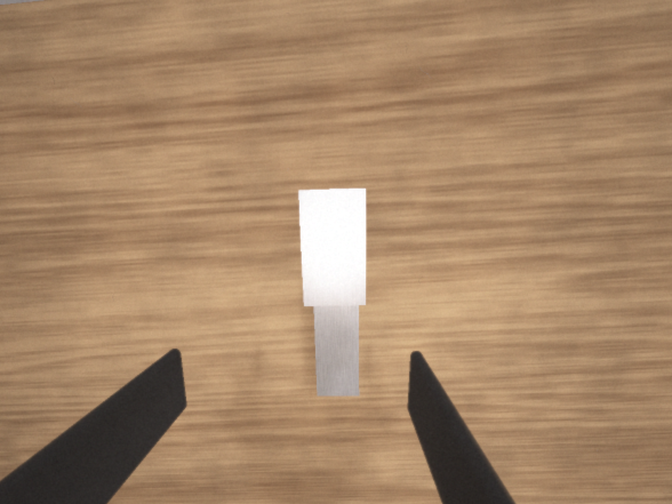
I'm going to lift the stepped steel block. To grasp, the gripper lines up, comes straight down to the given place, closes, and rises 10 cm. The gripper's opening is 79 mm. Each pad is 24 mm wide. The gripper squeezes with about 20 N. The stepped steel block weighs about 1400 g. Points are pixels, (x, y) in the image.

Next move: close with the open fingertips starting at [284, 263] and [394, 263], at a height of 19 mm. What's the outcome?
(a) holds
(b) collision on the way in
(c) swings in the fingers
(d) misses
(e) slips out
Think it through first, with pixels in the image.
Way in: clear.
The fingers overlap it by 47 mm from their tips.
Width at the pads: 34 mm
Once gripped, the pads press on it head-on.
Weight: about 1400 g
Center of mass: [334, 267], 2 mm horizontally from the middle of where it's gripped
The pads can hold that.
Answer: a
